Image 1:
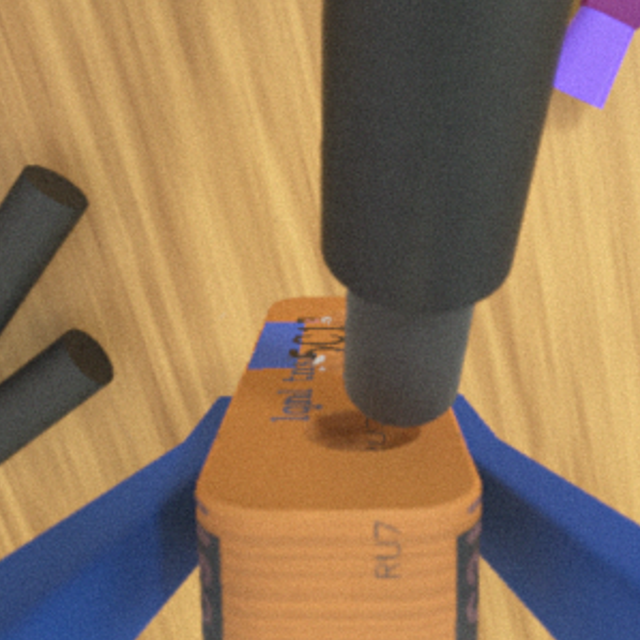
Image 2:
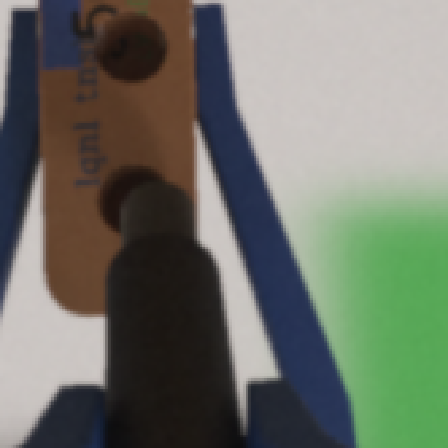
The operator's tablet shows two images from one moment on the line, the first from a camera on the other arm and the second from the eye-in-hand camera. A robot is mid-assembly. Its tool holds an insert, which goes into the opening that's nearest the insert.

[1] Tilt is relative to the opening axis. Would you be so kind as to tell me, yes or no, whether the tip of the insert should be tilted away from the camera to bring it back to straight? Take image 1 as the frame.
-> No
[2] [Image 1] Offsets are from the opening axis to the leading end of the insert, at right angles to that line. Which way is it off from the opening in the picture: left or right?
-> Right
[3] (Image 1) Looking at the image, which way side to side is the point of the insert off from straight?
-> Left
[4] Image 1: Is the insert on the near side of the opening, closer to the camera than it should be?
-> Yes
